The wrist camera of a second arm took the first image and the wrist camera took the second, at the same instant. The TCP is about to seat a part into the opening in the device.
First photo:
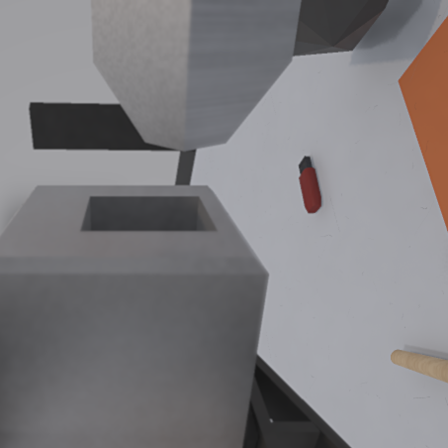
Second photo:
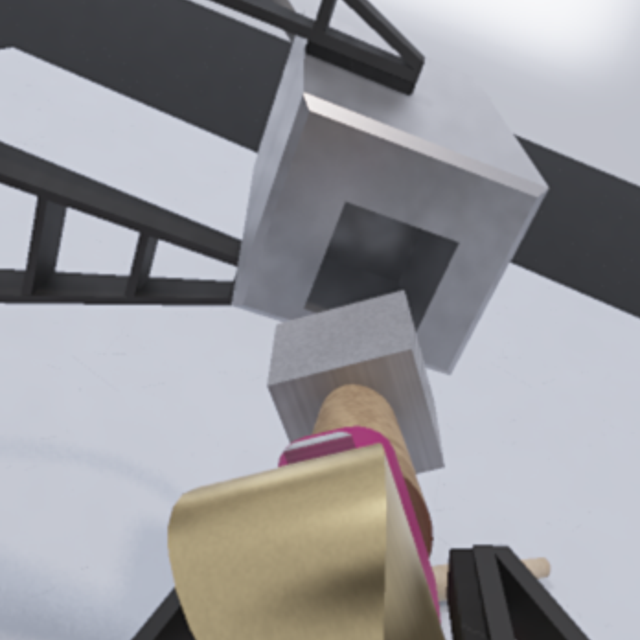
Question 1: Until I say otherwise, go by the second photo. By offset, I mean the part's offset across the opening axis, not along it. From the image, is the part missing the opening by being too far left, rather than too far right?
Yes
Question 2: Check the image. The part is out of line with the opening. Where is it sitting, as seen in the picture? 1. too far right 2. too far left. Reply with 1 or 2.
2
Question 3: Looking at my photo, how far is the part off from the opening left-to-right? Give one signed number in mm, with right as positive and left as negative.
-4.7 mm
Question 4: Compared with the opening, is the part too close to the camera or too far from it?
Too far
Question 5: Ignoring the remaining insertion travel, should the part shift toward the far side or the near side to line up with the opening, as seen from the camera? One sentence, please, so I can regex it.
It should shift toward the near side.
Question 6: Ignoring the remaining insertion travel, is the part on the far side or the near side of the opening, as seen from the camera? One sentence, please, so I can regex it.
It is on the far side.
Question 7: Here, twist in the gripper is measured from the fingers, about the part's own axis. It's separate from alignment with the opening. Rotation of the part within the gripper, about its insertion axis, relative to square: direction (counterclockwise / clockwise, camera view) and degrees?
counterclockwise, 15°
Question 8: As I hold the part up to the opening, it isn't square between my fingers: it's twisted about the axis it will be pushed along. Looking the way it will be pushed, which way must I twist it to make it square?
Clockwise
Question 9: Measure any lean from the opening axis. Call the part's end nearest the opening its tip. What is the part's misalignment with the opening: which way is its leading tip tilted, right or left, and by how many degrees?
Right, 2 degrees
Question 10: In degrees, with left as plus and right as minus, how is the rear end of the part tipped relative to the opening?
+2°
